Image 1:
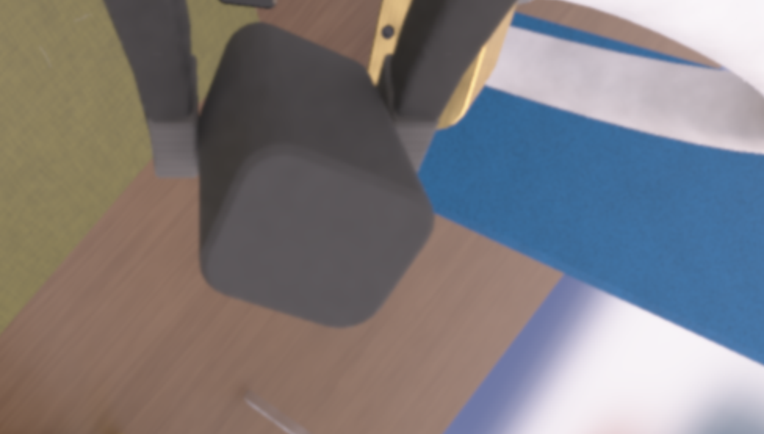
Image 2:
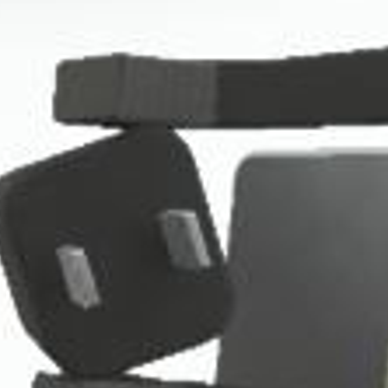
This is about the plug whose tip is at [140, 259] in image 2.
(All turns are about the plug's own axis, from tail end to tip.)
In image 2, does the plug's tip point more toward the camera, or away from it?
toward
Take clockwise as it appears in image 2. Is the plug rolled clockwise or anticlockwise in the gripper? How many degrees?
anticlockwise, 22°
